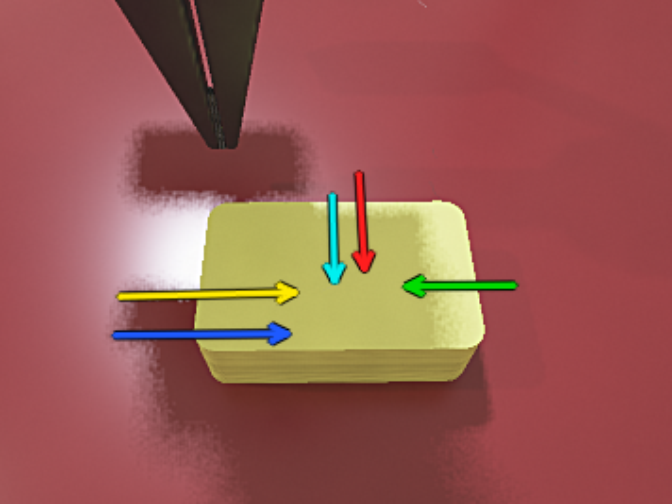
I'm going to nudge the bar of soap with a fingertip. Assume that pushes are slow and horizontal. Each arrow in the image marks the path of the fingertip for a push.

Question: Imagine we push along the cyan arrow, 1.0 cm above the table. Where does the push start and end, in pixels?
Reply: From [332, 195] to [334, 280]

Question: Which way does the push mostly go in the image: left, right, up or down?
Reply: down

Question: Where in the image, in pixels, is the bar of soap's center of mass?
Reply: [337, 290]

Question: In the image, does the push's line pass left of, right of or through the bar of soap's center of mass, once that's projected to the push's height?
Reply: Through it

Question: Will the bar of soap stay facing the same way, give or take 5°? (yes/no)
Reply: yes
